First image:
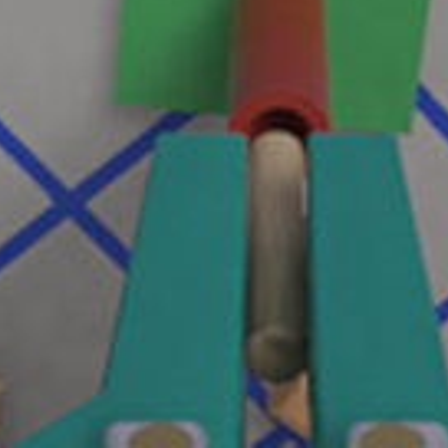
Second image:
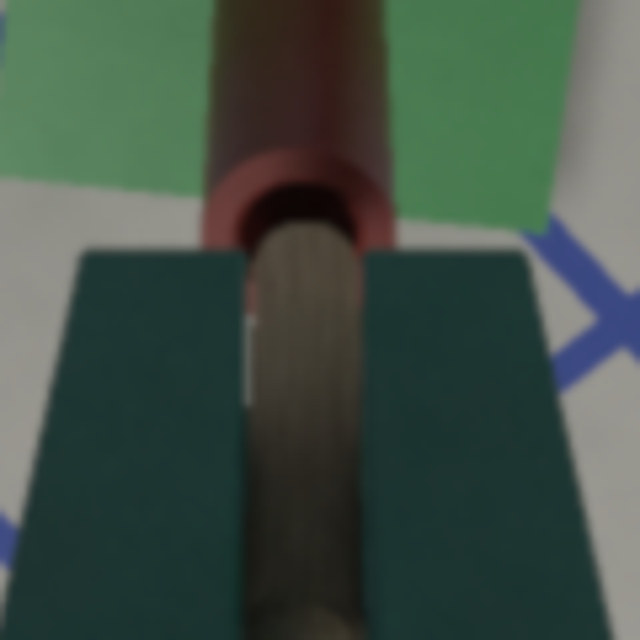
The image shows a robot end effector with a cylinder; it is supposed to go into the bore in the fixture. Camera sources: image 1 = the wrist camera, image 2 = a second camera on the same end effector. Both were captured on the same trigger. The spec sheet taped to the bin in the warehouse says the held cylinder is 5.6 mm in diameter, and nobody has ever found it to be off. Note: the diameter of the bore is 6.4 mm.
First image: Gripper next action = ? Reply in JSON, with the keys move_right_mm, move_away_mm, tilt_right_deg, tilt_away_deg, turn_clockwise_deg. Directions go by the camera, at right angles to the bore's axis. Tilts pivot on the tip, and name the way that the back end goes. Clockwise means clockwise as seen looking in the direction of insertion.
{"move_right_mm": 0.4, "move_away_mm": -0.1, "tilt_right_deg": 0, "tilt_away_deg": 0, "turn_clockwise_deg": 0}
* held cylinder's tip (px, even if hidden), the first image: (275, 154)
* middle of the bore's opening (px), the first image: (279, 138)
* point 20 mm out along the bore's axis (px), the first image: (279, 244)
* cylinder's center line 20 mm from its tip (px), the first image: (276, 263)
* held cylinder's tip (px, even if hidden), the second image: (305, 264)
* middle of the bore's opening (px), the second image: (298, 238)
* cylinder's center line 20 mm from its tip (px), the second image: (304, 465)
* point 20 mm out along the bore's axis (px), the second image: (298, 433)
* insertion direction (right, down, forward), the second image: [0.00, -0.26, 0.97]
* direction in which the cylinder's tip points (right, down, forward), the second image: [0.00, -0.26, 0.96]
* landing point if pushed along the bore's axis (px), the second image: (305, 236)
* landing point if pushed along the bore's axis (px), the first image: (275, 139)
